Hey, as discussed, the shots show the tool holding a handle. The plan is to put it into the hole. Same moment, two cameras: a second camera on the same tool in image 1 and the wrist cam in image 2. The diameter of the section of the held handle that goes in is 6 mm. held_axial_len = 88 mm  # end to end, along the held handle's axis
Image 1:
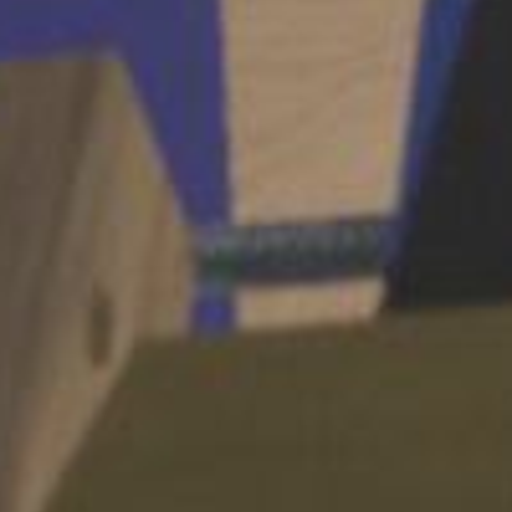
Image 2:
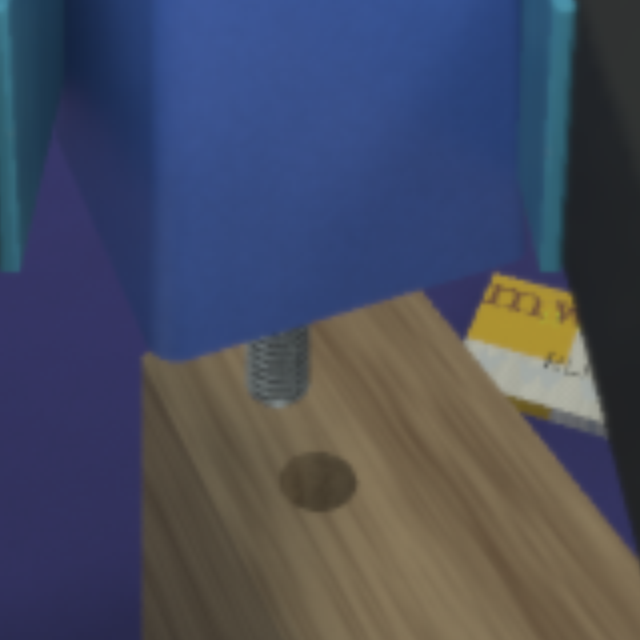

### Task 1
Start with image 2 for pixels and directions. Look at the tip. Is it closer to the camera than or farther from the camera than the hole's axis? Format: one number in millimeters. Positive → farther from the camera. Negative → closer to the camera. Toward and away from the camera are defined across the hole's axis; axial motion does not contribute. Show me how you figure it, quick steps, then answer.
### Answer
Image 2: tip at (278, 383), hole at (318, 481)
Image 1: tip at (199, 261), hole at (100, 325)
Let g be the gap along the axis, d the offset away from image 2's camera, and s the offset to the right in image 2
s ≈ -3.8 mm
In image 2 it looks 7.4 mm out along the axis: 0.75 g + 0.66 d + 0.01 s = 7.4
In image 1 it looks 7.7 mm out along the axis: 0.95 g + 0.27 d + 0.16 s = 7.7
Solving: g = 8.2 mm, d = 2.0 mm
Answer: 2.0

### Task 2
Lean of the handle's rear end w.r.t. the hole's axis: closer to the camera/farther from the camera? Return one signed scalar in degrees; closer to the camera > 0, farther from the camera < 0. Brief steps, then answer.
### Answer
If it were straight, the handle would be seen about 51° from end-on
It's seen about 47° from end-on
Its rear end leans 51 - 47 = 4° closer to the camera, so its tip points farther from the camera
Answer: 4
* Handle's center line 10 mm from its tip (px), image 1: (316, 251)
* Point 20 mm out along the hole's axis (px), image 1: (342, 298)
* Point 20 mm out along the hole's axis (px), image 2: (322, 281)
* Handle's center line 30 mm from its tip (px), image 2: (278, 90)
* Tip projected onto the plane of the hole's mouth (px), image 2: (276, 463)
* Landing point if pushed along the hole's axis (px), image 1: (100, 272)

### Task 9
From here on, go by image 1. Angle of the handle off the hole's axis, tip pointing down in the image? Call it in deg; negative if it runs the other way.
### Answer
-1
